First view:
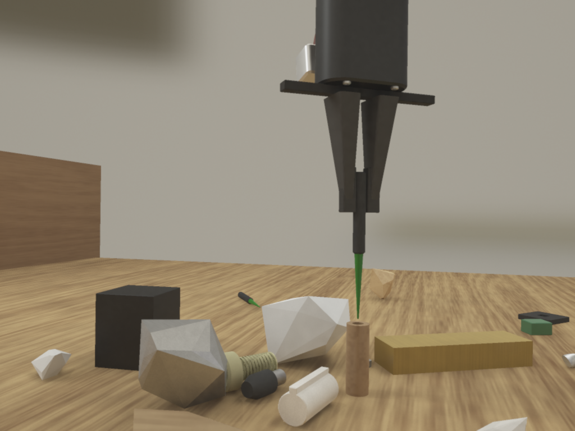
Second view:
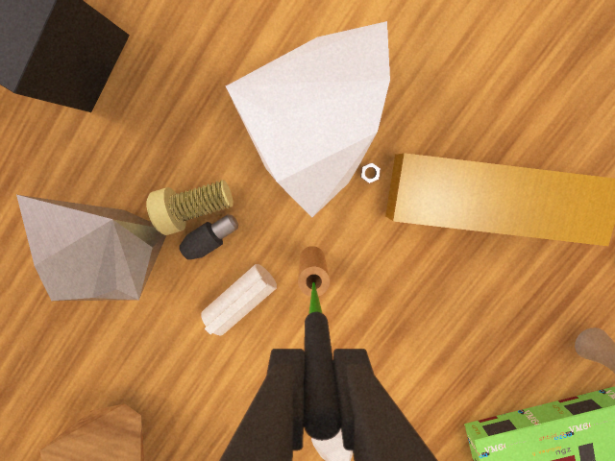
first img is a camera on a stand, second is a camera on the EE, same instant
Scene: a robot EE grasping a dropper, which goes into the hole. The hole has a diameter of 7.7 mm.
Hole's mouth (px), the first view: [358, 323]
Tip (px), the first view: [357, 318]
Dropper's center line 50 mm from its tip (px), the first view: [358, 242]
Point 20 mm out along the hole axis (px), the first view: [358, 292]
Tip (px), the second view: [313, 283]
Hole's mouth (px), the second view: [313, 281]
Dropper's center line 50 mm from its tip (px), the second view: [316, 330]
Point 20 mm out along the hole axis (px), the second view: [314, 296]
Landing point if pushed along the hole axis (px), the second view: [313, 281]
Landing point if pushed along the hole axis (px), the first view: [357, 323]
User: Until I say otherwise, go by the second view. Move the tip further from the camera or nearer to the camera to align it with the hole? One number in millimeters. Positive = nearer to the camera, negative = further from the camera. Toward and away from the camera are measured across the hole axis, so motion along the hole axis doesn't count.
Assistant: 0.0
